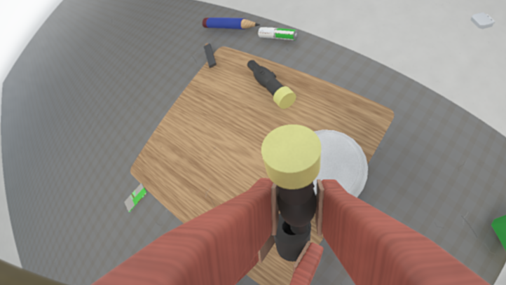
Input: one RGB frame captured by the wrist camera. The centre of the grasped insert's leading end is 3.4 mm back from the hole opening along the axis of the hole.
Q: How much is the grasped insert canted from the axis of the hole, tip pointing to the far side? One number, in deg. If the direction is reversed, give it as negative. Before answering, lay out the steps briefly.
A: If it were straight, the grasped insert would be seen about 26° from end-on
It's seen about 21° from end-on
Its tail end leans 26 - 21 = 5° to the near side, so its tip points to the far side
Answer: +5

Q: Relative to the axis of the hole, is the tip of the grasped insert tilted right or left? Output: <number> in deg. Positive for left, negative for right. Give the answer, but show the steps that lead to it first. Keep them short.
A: Tip at (299, 226)
50 mm back along its center line: (295, 185)
If it were straight, that would be at (299, 176)
The difference has a component of 4.6 px left
At about 2.28 px/mm, that's 4.6 / 2.28 = 2.0 mm
Its tail end leans asin(2.0 / 50) = 2° that way, so its tip points right
Answer: -2

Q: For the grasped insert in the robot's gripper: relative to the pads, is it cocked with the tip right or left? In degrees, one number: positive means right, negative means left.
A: +3
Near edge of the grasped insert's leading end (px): (300, 234)
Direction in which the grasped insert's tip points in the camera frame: [0.05, 0.50, 0.86]
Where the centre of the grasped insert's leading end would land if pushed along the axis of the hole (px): (299, 228)
